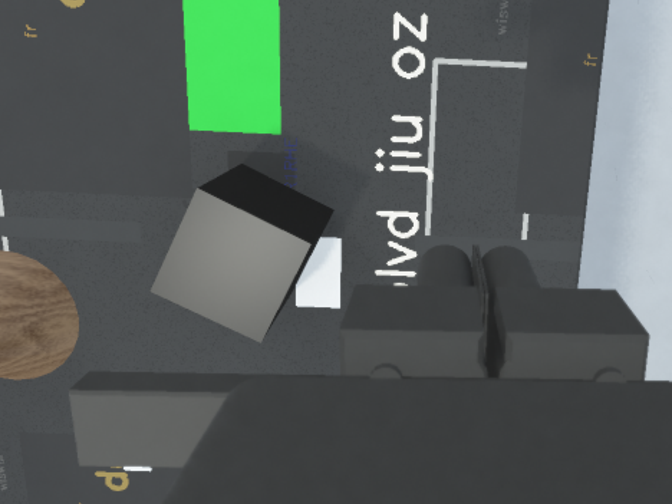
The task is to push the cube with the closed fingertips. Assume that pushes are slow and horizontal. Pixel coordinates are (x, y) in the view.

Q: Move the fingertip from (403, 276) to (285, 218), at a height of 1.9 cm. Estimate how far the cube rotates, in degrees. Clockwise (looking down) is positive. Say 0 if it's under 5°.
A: -33
